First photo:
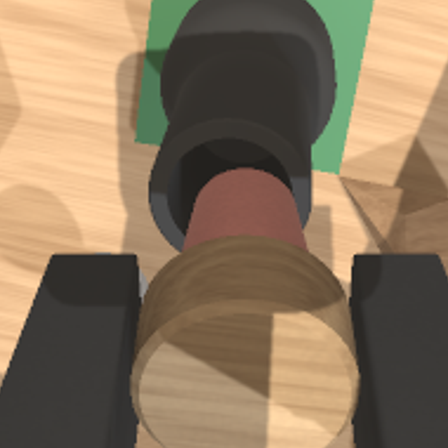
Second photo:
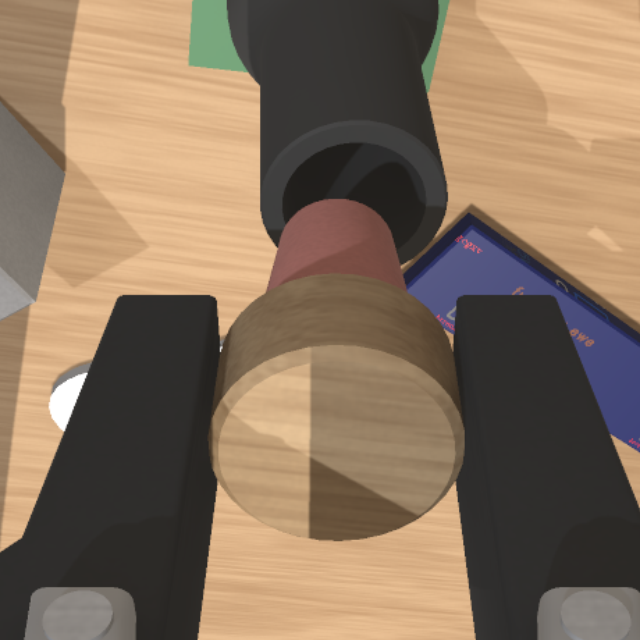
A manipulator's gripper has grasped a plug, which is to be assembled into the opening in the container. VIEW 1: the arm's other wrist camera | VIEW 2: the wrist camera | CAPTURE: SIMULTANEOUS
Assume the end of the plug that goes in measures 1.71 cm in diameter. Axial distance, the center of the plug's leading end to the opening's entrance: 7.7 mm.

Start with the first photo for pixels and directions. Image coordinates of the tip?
(245, 213)
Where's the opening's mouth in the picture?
(229, 197)
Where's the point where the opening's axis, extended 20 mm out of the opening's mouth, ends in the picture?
(219, 261)
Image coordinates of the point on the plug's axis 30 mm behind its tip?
(245, 354)
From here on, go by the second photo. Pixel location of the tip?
(336, 250)
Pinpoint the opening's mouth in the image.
(354, 205)
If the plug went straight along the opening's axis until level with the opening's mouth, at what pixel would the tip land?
(333, 212)
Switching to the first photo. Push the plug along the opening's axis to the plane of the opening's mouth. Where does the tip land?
(247, 191)
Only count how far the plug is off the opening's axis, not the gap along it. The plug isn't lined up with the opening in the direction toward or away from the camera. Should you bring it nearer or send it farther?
Farther
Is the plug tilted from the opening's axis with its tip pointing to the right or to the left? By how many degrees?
left, 4°
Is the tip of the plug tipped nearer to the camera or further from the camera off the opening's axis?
nearer
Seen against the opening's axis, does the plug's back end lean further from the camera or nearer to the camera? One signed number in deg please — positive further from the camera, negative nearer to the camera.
+6
